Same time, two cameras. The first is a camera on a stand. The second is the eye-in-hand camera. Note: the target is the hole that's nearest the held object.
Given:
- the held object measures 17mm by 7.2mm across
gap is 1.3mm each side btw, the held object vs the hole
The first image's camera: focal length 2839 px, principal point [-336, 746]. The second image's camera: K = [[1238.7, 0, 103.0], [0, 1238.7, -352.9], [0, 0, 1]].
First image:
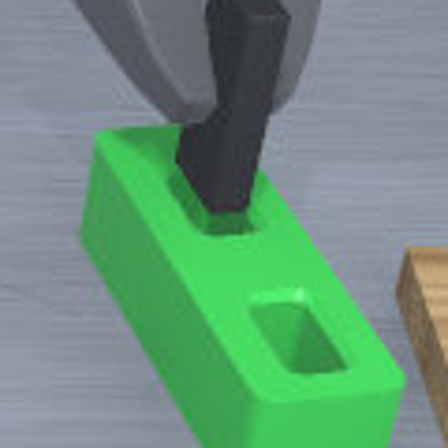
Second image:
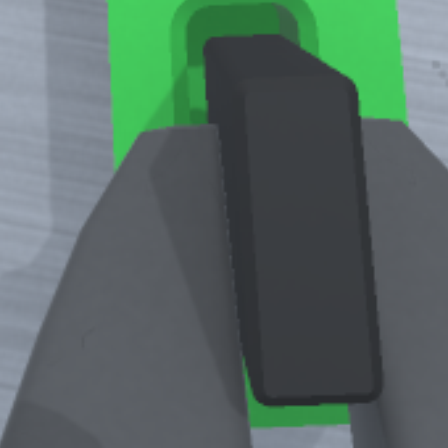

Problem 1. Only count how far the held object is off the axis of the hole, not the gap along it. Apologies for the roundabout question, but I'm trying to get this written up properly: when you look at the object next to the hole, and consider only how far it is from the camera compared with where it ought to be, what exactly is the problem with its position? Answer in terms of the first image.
It's too far from the camera
